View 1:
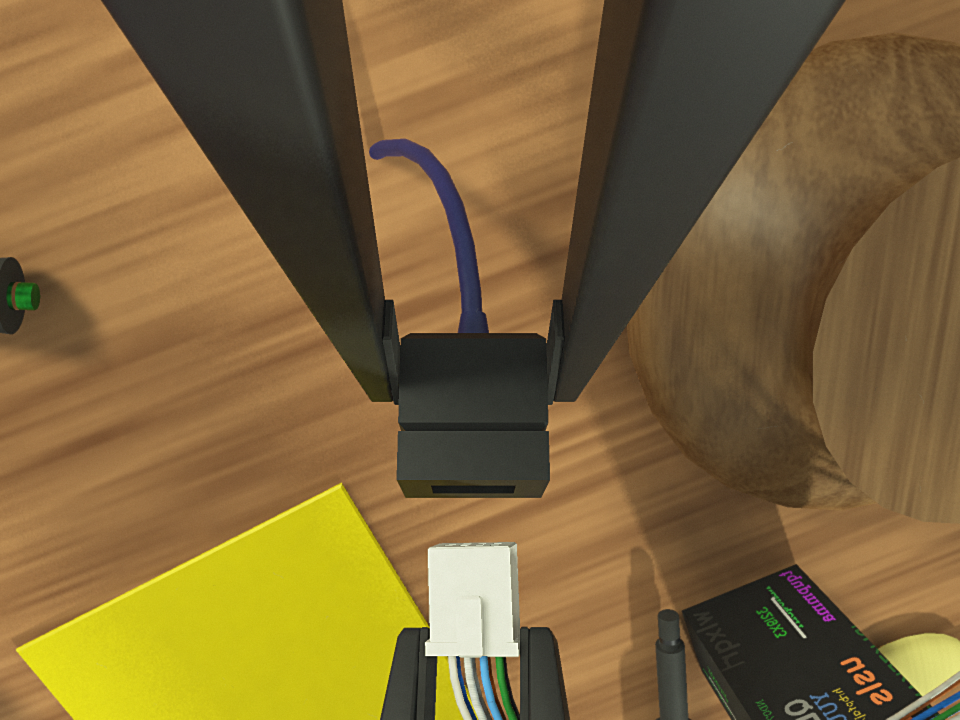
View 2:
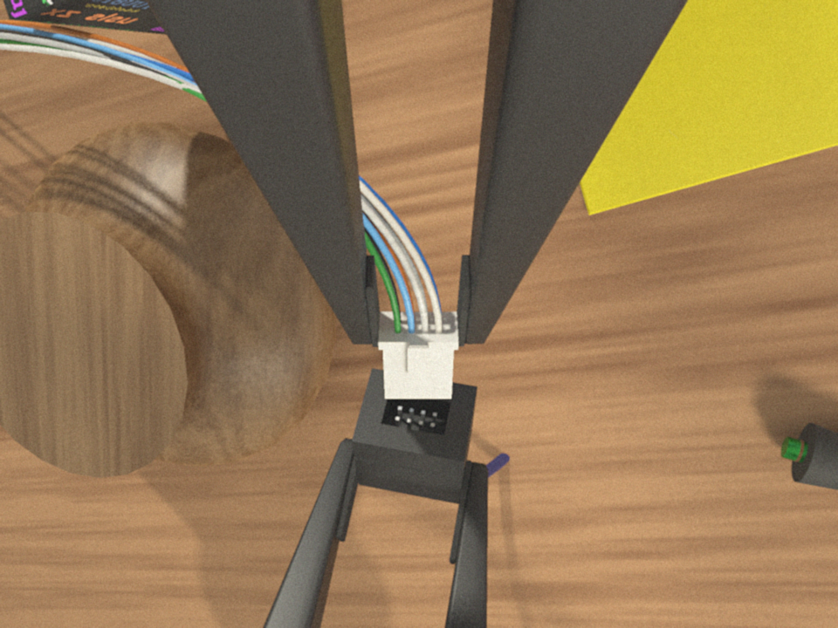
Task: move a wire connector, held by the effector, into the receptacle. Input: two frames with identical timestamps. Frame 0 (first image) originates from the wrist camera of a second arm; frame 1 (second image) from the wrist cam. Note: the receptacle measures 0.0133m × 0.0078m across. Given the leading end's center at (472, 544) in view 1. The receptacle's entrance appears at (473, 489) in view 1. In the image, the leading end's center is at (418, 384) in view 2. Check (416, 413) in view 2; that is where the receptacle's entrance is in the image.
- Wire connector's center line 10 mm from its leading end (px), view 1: (475, 608)
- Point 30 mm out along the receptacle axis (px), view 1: (473, 689)
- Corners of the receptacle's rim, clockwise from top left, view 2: (389, 391), (450, 402), (444, 435), (380, 423)
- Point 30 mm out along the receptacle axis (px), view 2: (415, 331)
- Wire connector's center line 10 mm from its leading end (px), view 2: (418, 350)
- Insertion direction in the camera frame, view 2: [0.01, 0.59, 0.81]
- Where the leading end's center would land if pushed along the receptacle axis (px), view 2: (418, 405)
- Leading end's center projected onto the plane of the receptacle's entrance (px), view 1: (472, 491)
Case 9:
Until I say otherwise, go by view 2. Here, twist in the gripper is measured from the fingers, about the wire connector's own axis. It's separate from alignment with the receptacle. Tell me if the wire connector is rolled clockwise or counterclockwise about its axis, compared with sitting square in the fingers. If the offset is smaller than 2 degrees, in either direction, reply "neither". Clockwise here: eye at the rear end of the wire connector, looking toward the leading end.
neither
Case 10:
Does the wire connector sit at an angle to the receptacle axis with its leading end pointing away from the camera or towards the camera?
Towards
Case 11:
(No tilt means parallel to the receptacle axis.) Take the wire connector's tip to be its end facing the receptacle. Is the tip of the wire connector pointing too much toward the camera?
Yes
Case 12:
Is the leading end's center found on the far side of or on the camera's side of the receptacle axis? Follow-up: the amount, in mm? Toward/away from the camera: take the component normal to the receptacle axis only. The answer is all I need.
2 mm to the far side
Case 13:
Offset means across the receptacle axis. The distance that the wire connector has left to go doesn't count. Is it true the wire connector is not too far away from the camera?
No
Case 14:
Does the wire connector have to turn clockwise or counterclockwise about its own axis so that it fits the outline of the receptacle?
Clockwise
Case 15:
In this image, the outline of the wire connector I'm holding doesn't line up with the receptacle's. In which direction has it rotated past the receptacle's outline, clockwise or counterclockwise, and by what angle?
Counterclockwise, 12°.
